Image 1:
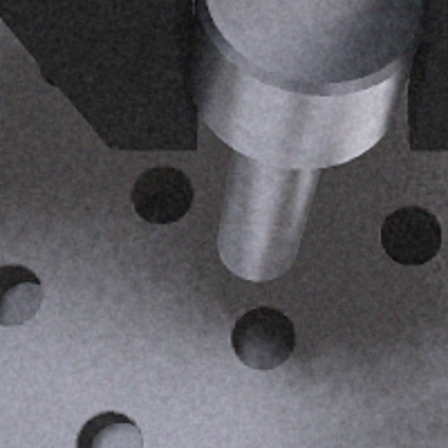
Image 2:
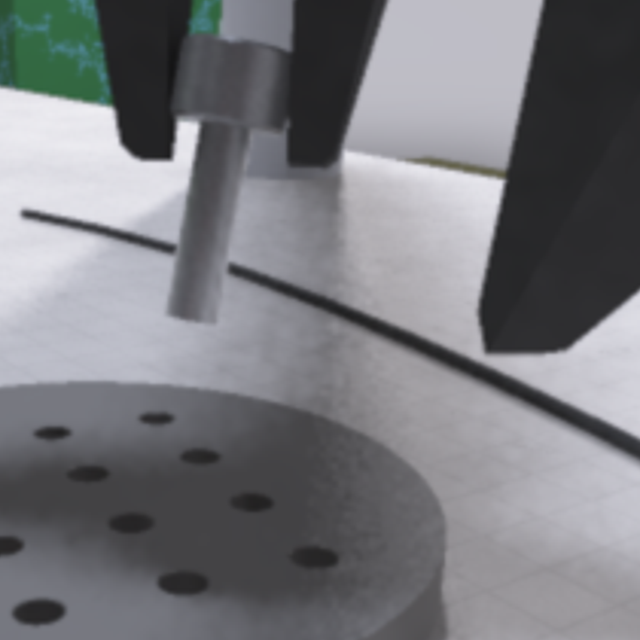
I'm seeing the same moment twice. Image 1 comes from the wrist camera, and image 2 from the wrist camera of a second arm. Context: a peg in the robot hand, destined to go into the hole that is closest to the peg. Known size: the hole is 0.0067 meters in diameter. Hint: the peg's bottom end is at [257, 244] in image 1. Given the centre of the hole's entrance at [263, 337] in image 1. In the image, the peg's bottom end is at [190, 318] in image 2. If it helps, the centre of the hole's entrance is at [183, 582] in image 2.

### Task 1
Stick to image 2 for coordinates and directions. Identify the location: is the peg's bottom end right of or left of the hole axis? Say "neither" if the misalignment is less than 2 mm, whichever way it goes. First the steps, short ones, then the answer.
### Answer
Tip at [190, 318], hole at [183, 582]
Gap along the axis ≈ 35.9 mm
Pushed straight in, it lands at [187, 582]
Its miss has a component of 4.8 px right
Scale that way ≈ 7.58 px/mm
Offset = 4.8 / 7.58 = 0.6 mm
Answer: neither
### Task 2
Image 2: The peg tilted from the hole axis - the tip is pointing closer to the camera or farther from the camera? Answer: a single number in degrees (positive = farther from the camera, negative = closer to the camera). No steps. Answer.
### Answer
-10
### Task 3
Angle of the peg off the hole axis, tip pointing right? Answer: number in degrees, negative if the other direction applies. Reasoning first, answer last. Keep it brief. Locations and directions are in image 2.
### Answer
Tip at [190, 318]
30 mm back along its center line: [237, 65]
If it were straight, that would be at [193, 59]
The difference has a component of 45.2 px right
At about 8.76 px/mm, that's 45.2 / 8.76 = 5.2 mm
Its upper end leans asin(5.2 / 30) = 10° that way, so its tip points left
Answer: -10
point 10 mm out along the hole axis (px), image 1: [260, 317]
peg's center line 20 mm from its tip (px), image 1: [288, 107]
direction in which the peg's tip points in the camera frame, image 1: [-0.13, 0.47, 0.87]
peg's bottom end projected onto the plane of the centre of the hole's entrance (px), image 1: [269, 334]
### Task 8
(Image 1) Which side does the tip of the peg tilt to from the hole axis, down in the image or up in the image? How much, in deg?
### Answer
12° down
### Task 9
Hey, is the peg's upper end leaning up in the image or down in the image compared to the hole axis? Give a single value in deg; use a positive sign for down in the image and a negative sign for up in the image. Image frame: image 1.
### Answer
-12
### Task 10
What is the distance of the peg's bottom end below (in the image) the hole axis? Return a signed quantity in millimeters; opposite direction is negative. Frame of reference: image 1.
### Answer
-0.3
